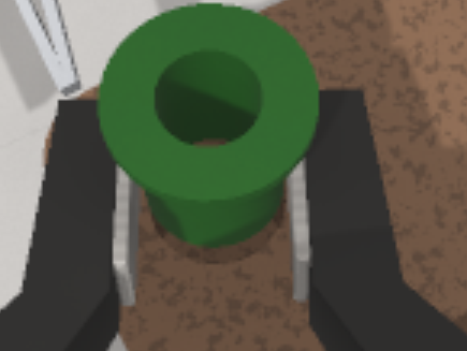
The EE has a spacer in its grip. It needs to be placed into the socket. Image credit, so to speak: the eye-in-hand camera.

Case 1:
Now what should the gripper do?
It's lined up and straight, so slide it straight in.
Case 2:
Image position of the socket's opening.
(217, 198)
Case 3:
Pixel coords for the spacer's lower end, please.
(214, 181)
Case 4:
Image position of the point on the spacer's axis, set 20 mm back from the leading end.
(209, 114)
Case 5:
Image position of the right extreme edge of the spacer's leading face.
(283, 174)
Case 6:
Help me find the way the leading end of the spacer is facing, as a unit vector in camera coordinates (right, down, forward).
[0.09, 0.46, 0.88]
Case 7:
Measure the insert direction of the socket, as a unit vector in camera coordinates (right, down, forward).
[0.11, 0.44, 0.89]
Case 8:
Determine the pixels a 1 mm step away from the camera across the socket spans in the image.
6.7
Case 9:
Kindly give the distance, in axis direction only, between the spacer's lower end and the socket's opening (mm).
6.5 mm
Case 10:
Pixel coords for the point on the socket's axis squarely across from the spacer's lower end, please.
(215, 181)
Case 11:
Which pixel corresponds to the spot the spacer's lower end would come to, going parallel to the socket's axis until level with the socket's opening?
(216, 198)
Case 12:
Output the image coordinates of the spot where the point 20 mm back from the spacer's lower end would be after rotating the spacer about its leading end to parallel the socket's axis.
(207, 118)
